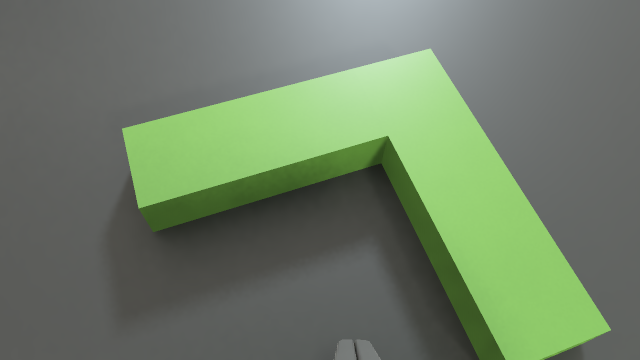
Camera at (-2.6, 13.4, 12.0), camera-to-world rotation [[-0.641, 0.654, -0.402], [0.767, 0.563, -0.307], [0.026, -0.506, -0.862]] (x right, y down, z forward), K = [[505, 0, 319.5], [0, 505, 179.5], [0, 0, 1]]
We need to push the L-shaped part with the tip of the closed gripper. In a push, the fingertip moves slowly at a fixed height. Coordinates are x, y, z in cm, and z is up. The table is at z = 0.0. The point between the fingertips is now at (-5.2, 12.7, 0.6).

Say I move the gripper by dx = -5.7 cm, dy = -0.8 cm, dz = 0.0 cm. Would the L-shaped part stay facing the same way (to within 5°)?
No

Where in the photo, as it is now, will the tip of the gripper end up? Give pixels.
(460, 163)

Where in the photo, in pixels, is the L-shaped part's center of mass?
(369, 173)

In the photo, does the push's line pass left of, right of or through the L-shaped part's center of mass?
Right of it
